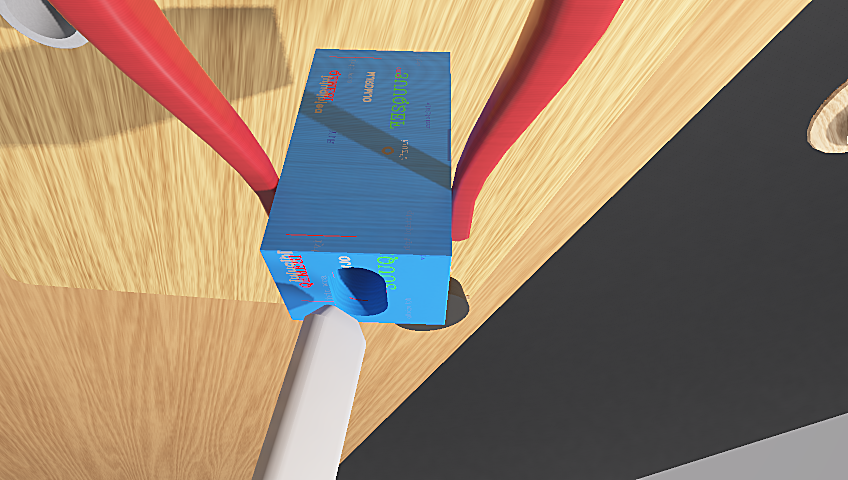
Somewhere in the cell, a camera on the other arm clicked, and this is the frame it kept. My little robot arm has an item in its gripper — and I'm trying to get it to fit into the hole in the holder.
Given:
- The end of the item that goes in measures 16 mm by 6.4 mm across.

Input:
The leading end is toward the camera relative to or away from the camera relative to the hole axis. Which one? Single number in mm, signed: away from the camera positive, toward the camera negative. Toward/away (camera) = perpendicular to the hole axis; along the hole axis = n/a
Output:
-1.0
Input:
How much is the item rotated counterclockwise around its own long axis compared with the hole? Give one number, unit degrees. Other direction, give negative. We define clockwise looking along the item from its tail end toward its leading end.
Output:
40
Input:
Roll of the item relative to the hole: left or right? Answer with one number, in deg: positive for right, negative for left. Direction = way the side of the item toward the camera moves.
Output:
-40
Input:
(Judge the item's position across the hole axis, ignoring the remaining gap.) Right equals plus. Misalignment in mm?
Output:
-3.4 mm
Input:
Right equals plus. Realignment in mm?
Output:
3.4 mm
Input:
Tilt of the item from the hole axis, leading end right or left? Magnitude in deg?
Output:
right, 6°
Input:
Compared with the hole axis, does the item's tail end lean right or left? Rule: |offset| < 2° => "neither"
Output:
left
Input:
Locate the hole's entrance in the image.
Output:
(359, 293)
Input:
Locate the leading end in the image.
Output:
(340, 315)
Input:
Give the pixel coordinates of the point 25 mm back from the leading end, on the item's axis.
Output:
(308, 432)
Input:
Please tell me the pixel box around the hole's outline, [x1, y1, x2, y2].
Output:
[327, 267, 387, 315]
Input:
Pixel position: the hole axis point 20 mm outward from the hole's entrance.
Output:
(348, 378)
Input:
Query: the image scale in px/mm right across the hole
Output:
4.4
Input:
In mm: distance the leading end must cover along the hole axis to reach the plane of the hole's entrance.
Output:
6.5 mm
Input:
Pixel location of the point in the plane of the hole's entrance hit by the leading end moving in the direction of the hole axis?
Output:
(344, 289)
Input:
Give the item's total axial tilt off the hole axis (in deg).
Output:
6°
